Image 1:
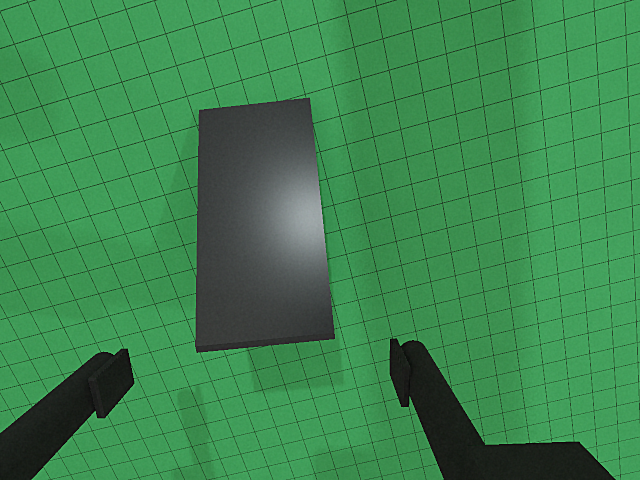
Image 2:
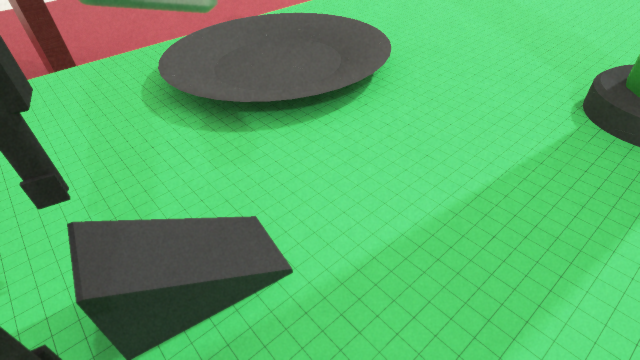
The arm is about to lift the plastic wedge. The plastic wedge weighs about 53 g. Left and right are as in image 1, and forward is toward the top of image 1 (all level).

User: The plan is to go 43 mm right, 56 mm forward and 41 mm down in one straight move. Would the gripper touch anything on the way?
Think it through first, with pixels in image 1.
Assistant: Path of the gripper's tip: (260, 360) to (383, 169)
Height above the table: 34 mm to -7 mm
After 39 mm, a finger hits the plastic wedge at (198, 255).
Answer: Yes.
